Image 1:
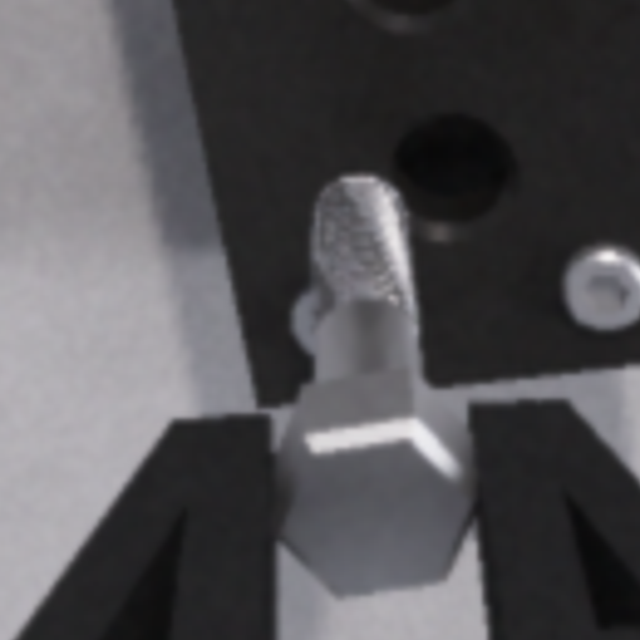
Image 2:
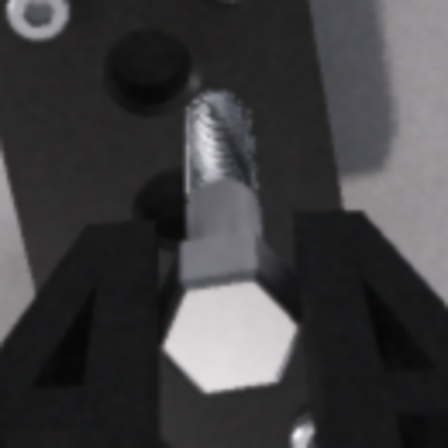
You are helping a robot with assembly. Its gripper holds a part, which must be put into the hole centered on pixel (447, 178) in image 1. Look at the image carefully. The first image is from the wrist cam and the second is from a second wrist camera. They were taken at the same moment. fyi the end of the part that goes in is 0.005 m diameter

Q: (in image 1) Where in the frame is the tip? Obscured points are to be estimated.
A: (359, 216)
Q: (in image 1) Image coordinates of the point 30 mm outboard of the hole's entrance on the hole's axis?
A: (433, 488)
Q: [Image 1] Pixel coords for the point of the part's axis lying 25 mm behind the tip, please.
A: (374, 488)
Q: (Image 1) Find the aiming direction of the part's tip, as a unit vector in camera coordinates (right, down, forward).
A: [0.00, -0.29, 0.96]
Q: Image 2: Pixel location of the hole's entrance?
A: (152, 72)
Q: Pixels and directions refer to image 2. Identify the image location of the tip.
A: (218, 117)
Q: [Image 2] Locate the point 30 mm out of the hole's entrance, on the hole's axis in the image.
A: (187, 290)
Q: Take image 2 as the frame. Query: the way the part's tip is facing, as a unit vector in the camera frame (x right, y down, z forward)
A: [0.00, -0.29, 0.96]
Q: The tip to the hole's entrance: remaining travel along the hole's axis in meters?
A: 0.0066 m
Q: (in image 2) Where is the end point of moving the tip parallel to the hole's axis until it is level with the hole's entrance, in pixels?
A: (209, 78)
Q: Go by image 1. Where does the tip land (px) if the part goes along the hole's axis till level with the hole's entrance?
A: (366, 162)
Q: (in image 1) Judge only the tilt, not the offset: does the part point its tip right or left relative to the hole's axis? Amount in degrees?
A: left, 5 degrees
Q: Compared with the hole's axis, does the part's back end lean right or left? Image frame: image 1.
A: right
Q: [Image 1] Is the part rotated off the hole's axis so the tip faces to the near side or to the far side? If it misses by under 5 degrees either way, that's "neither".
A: neither
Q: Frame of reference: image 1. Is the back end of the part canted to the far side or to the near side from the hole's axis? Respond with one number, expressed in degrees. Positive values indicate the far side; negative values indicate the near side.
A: -1
